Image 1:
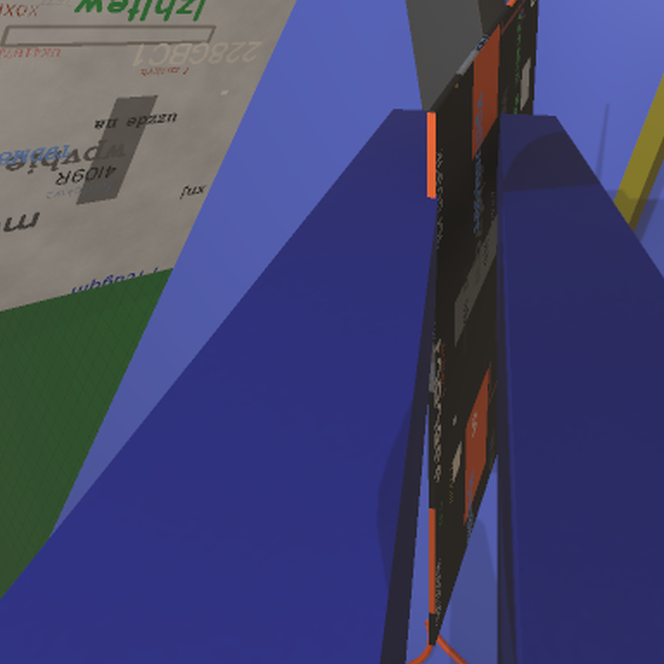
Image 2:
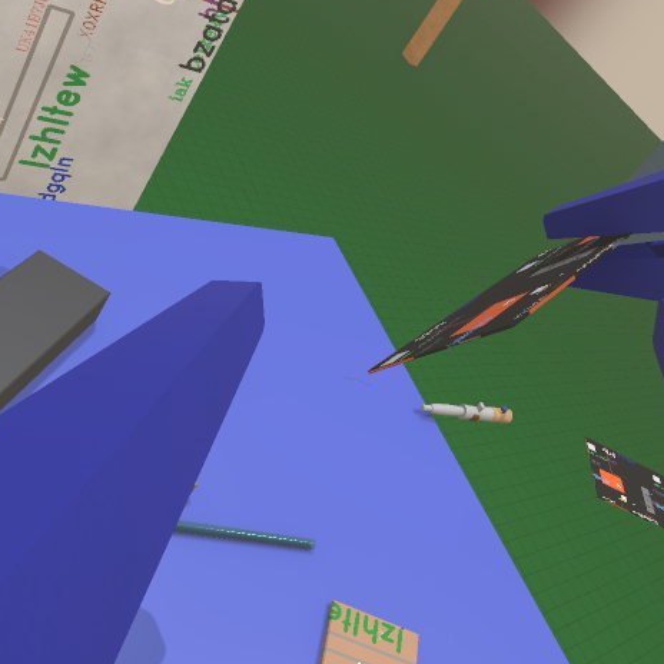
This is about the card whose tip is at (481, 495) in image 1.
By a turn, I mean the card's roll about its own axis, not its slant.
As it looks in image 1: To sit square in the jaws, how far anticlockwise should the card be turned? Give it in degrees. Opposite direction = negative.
14
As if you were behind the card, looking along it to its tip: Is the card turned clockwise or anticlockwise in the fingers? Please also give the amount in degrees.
clockwise, 14°
